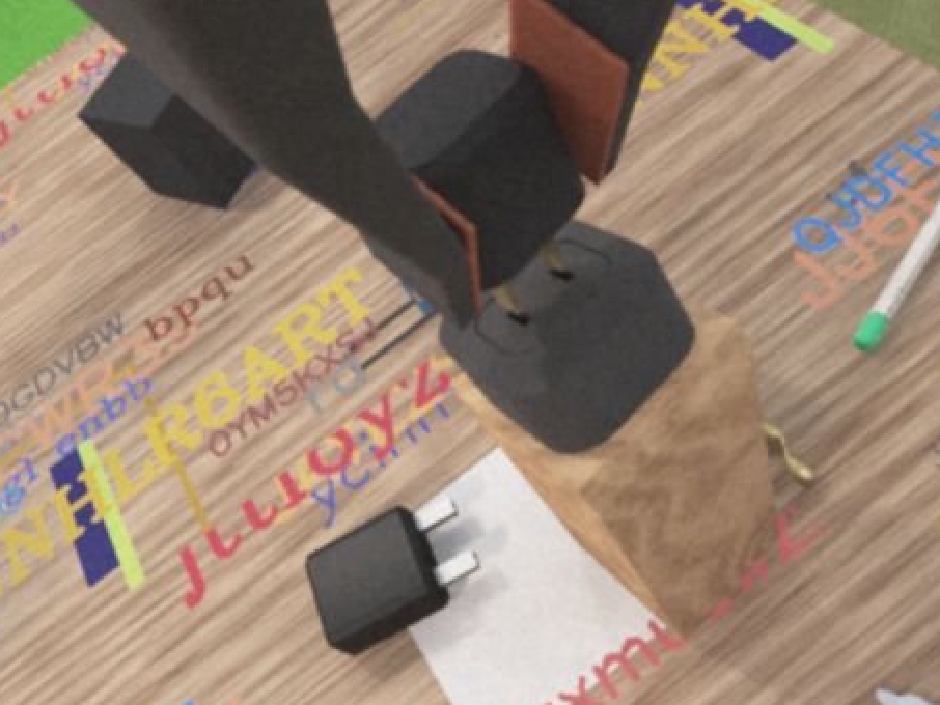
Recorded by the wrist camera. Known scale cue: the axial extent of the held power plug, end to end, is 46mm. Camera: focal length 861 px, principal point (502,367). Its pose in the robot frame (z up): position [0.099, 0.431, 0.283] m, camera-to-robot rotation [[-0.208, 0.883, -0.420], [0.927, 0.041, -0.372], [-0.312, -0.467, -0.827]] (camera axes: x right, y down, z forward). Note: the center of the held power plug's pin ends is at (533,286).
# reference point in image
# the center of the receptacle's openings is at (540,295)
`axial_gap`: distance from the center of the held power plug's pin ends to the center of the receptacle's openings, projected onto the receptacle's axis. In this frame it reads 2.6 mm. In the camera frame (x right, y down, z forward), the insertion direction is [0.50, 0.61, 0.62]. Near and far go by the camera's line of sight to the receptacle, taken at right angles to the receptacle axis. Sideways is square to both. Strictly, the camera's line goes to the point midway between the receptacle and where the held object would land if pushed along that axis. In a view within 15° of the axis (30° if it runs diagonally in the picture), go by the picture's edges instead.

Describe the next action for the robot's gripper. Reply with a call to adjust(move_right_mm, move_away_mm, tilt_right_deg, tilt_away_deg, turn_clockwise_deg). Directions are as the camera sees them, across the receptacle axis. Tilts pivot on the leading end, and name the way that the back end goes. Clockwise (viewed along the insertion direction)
adjust(0.0, -0.2, -5, 9, 3)

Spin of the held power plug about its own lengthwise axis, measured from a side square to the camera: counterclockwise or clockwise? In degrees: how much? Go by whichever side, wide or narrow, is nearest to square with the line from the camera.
counterclockwise, 24 degrees

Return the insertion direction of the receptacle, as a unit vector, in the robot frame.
[0.18, 0.26, -0.95]

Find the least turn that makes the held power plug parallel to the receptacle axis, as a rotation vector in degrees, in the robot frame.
[10, -3, 1]
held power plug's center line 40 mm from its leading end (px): (452,132)
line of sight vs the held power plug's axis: 47 degrees
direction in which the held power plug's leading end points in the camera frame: [0.37, 0.57, 0.73]
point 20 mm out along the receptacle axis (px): (490,225)
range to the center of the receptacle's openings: 17.5 cm
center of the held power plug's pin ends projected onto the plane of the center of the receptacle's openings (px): (540,295)
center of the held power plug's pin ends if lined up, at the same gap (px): (534,286)
